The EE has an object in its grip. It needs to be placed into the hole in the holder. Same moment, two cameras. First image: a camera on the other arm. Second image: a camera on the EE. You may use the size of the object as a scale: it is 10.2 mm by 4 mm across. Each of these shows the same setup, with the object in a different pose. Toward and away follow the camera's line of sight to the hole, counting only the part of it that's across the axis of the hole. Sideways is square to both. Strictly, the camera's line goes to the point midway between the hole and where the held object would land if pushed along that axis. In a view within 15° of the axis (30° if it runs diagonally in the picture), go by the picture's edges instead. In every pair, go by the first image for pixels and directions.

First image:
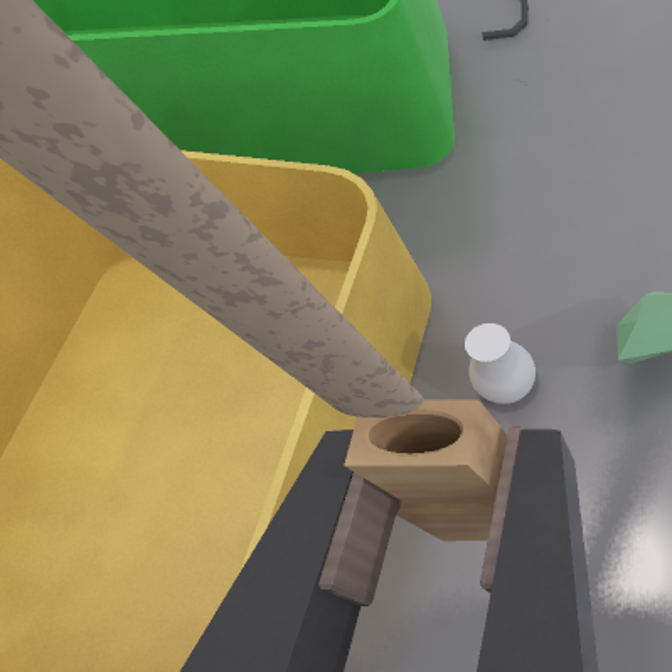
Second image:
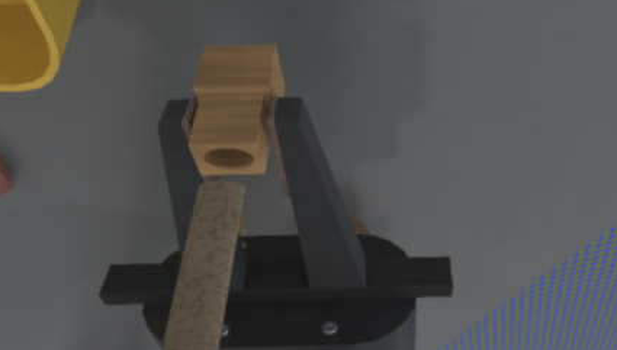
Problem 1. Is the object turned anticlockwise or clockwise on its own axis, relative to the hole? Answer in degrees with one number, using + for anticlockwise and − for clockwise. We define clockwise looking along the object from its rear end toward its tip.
0

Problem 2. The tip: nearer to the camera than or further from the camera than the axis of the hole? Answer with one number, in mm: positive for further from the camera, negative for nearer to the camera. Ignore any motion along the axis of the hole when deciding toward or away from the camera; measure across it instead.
0.0

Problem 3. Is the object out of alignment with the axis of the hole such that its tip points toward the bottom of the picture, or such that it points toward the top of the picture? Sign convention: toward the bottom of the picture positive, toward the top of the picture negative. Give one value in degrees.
0

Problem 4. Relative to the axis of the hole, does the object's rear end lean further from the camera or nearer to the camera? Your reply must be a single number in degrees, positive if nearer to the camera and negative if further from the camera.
0

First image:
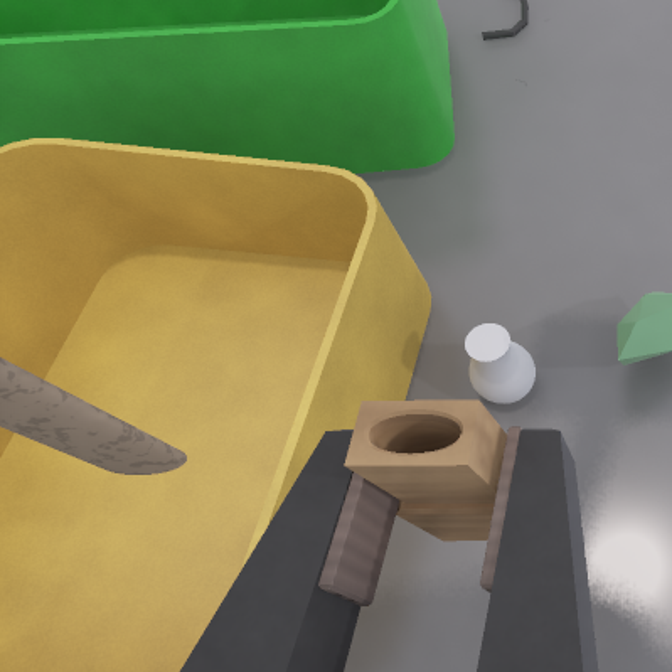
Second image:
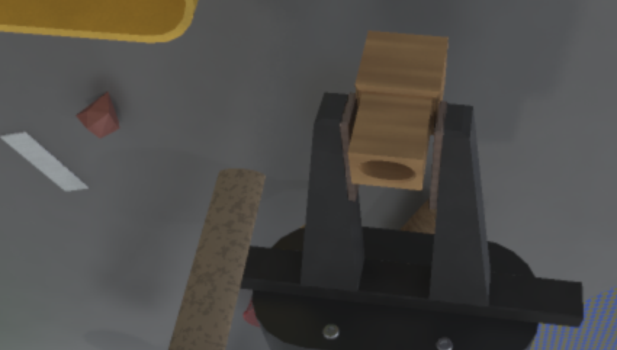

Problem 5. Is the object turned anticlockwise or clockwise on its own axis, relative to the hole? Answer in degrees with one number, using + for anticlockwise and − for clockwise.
0

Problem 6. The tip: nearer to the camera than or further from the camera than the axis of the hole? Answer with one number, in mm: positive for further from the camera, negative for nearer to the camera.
26.1

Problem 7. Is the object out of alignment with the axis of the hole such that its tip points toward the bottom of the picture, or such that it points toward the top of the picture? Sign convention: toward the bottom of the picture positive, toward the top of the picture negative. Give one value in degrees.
2

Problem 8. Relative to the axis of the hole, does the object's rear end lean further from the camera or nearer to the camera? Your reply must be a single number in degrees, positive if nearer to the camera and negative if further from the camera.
3

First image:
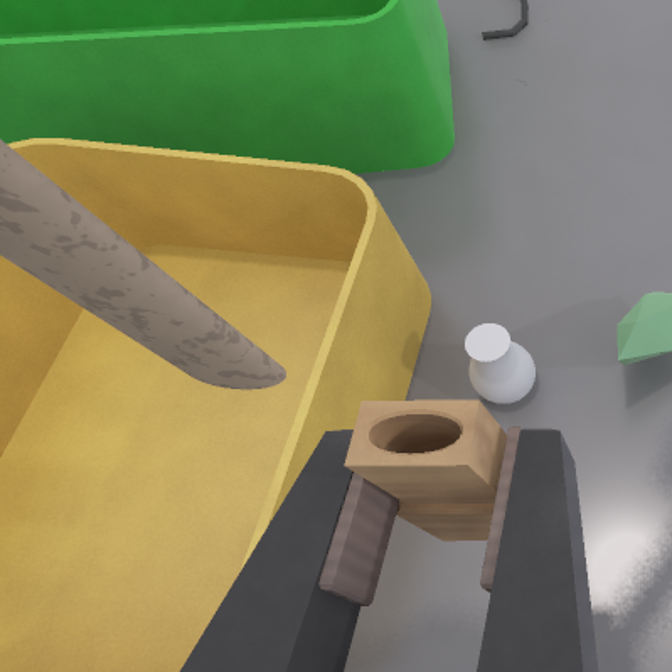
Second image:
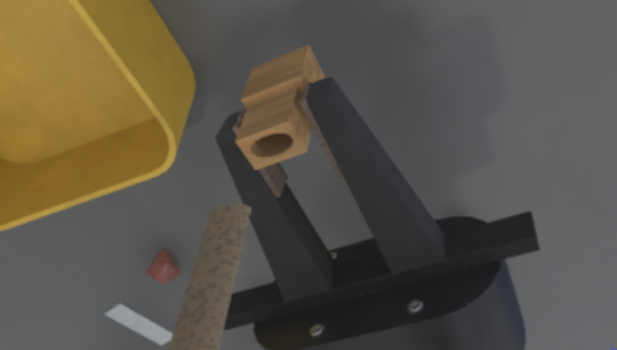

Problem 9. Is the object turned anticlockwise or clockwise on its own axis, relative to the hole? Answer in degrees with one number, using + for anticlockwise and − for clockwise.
-9

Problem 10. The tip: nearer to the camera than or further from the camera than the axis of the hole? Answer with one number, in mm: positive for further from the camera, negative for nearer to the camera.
6.0

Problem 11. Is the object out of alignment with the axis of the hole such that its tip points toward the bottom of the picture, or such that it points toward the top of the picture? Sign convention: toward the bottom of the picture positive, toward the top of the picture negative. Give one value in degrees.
1

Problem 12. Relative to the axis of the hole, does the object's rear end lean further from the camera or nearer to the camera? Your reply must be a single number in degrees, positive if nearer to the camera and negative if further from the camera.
2

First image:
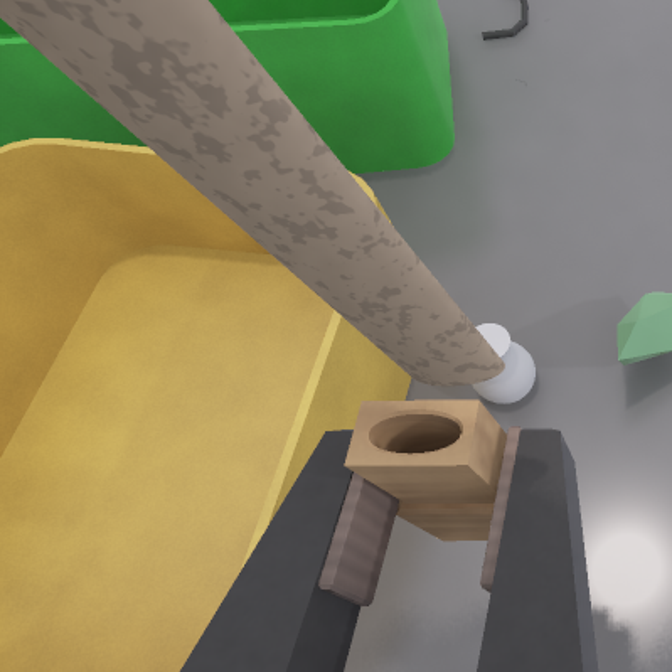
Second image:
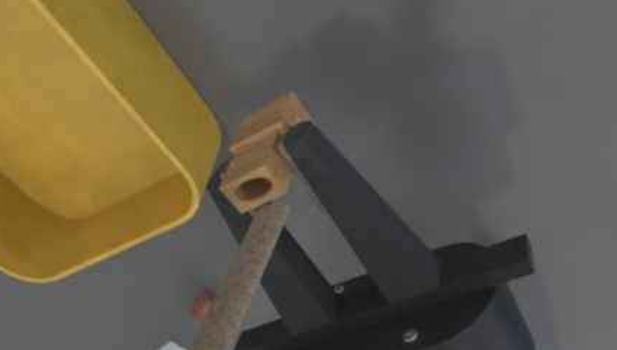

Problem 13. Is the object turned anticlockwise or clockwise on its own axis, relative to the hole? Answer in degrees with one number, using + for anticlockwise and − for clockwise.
0

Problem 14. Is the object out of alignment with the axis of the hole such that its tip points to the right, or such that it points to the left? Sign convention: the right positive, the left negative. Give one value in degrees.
3

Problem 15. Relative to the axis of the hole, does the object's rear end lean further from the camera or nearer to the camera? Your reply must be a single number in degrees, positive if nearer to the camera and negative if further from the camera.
-4
